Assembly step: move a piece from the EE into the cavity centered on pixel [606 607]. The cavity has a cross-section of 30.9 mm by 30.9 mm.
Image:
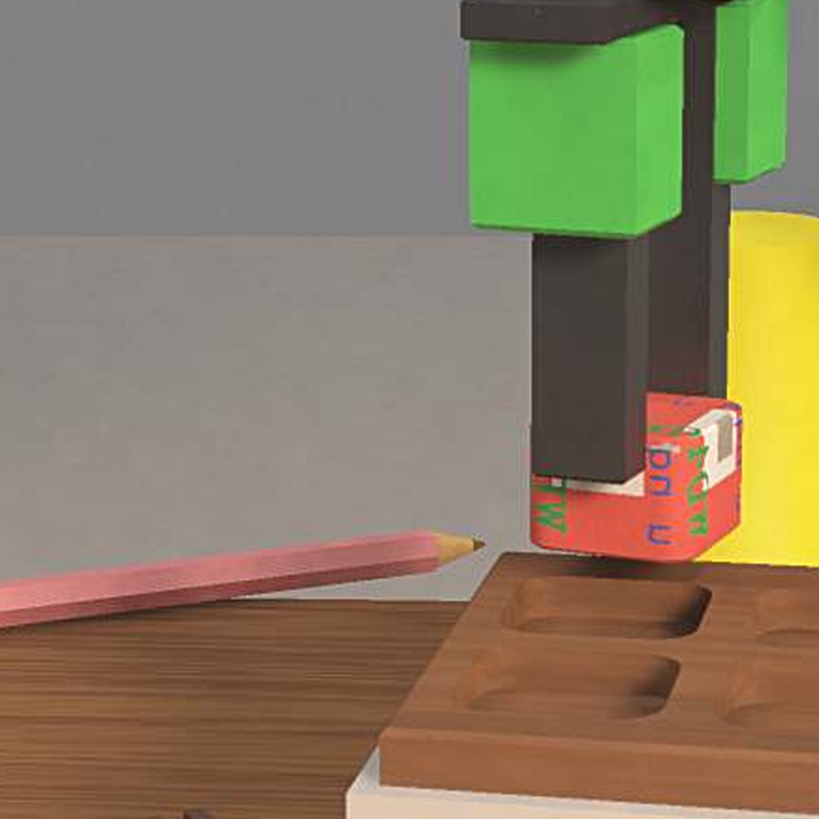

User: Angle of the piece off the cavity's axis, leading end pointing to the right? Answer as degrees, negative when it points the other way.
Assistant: 0
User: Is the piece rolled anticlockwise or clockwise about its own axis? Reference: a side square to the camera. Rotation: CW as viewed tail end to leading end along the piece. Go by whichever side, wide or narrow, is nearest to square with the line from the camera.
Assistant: clockwise
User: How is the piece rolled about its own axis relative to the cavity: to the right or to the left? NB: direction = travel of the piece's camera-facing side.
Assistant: left
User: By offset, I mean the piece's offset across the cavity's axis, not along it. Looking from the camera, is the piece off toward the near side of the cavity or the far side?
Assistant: Far side
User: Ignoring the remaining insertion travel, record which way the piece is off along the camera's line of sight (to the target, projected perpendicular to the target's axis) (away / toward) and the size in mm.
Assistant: Away, 19.2 mm
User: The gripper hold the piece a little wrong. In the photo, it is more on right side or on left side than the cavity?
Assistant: Right side
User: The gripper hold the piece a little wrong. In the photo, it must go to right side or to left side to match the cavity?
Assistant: Left side
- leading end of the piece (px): (635, 534)
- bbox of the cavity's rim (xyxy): [490, 574, 717, 641]
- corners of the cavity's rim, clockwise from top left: (525, 574), (717, 584), (692, 641), (490, 630)
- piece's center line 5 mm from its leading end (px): (635, 504)
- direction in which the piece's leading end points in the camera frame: [0.02, 0.96, 0.27]
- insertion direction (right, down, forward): [0.02, 0.96, 0.27]
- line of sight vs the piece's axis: 74 degrees
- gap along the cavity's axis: 6.4 mm
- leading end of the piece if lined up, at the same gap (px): (606, 567)
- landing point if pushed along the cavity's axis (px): (635, 572)
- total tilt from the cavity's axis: 0 degrees
